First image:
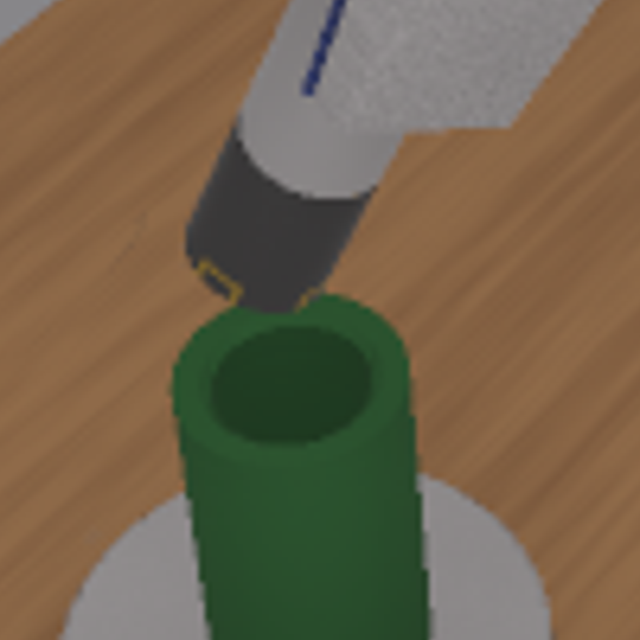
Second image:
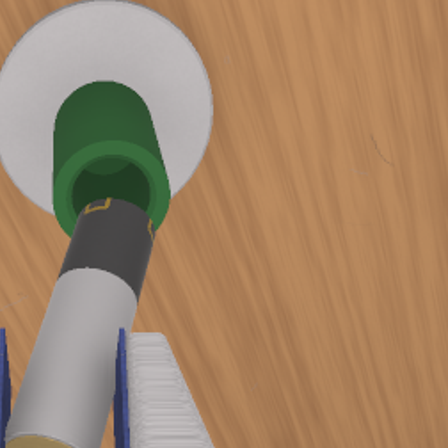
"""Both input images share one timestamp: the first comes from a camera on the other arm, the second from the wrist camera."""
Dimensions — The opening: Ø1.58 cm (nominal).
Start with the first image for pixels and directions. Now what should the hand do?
Swing the grasped cell's rear end 21.9° to the left and 7.7° away from the viewer, pivoting on its tip. Shift the grasped cell 1.8 mm to the right and 0.7 mm away from the viewer. Then slide it straight in.
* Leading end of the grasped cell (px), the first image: (256,255)
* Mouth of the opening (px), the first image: (290,376)
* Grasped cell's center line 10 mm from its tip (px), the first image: (289,188)
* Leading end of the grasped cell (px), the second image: (116,228)
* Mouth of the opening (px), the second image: (111,198)
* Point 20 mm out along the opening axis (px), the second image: (116,243)
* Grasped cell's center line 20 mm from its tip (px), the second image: (91,310)
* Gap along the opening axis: 17.7 mm
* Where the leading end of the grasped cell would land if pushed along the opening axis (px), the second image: (111,189)
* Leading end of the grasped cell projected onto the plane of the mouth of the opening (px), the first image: (272,384)
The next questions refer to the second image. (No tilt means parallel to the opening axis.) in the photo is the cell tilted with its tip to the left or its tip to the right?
right
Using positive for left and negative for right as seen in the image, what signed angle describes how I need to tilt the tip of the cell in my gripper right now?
16.8°
